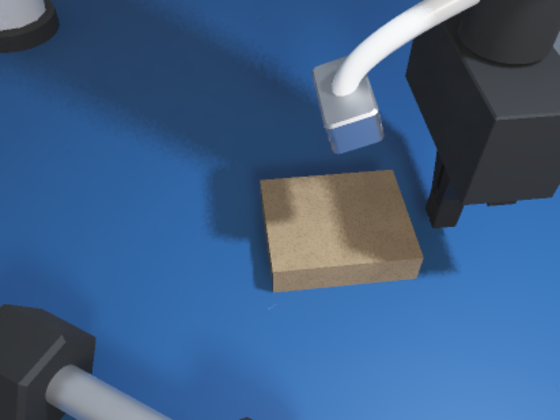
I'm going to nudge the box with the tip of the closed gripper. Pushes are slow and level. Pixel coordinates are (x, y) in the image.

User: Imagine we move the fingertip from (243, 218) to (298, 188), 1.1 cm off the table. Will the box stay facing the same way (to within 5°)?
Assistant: No
